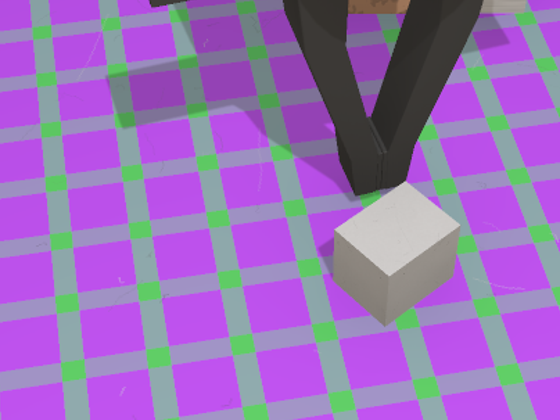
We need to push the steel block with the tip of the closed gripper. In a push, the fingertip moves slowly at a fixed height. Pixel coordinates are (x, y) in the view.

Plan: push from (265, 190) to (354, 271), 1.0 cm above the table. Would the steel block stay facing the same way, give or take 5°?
No
